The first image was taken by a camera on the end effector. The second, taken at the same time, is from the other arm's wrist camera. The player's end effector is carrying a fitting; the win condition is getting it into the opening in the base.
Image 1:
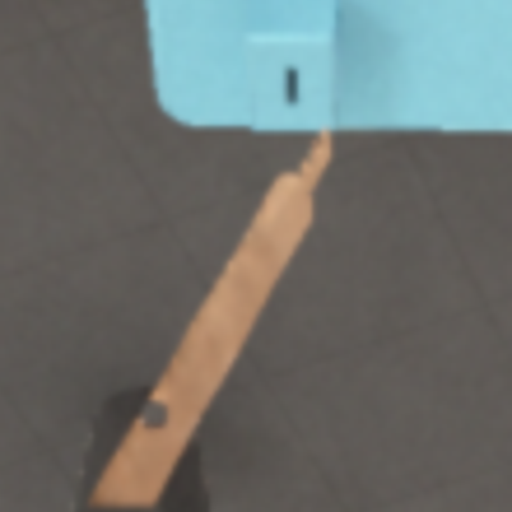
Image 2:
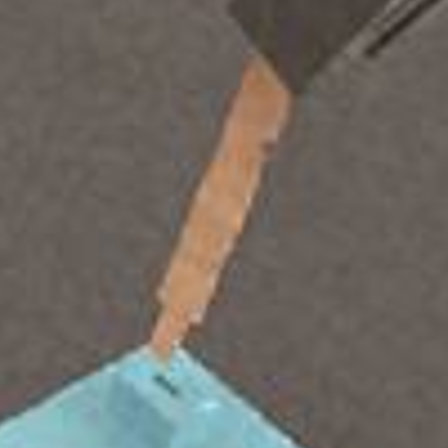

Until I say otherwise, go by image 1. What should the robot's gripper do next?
Swing the fitting's tail end 17° right and 8° to the near side, pivoting on its tip. Roll it 6° counterclockwise, as seen from its tail end. Shift the fitting 3.4 mm left and 0.7 mm to the far side. Then guide it straight in.

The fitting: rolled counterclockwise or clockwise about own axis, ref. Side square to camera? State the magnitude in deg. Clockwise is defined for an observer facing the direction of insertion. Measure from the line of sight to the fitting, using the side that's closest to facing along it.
Unclear from this view: probably between 10° counterclockwise and 42° counterclockwise. I'd look again from closer, or from another side.
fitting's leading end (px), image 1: [327, 142]
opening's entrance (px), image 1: [291, 86]
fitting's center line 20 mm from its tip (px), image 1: [216, 335]
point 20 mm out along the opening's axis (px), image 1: [264, 260]
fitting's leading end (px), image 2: [158, 357]
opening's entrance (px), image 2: [167, 385]
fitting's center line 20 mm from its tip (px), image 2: [220, 207]
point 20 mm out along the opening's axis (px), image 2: [201, 263]
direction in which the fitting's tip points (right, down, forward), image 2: [-0.27, 0.87, 0.42]
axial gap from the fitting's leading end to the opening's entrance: 7.0 mm
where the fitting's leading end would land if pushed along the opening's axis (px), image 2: [147, 398]
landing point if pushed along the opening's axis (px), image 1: [333, 85]
